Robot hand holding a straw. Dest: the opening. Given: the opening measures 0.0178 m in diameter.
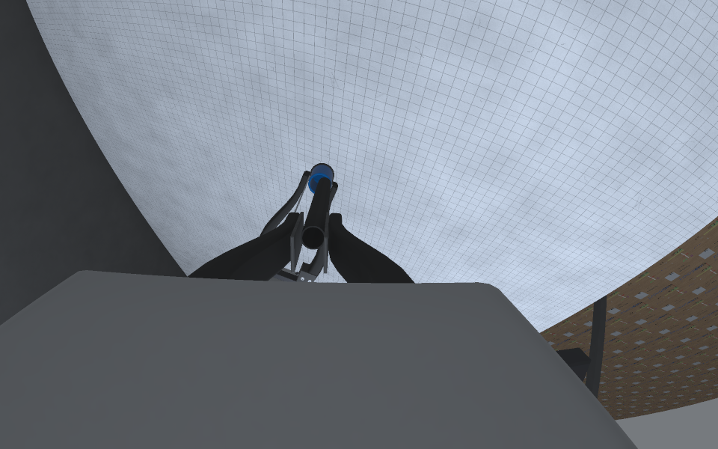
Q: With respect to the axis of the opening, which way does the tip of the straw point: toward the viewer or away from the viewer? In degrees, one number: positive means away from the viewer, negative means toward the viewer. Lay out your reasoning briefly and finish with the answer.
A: Tip at (324, 183)
50 mm back along its center line: (322, 194)
If it were straight, that would be at (320, 203)
The difference has a component of 9.2 px toward the viewer
At about 1.33 px/mm, that's 9.2 / 1.33 = 6.9 mm
Its tail end leans asin(6.9 / 50) = 8° that way, so its tip points away from the viewer
So: 8
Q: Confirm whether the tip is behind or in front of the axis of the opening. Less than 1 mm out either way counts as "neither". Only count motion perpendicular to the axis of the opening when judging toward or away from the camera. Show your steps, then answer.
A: Tip at (324, 183), opening at (319, 184)
Gap along the axis ≈ 26.7 mm
Pushed straight in, it lands at (326, 175)
Its miss has a component of 10.3 px toward the viewer
Scale that way ≈ 1.05 px/mm
Offset = 10.3 / 1.05 = 9.8 mm
So: in front
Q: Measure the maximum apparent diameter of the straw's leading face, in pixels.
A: 13 px
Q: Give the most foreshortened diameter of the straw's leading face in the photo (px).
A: 13 px
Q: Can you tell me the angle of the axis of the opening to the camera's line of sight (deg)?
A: 17°
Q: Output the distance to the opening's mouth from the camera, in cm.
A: 33.9 cm
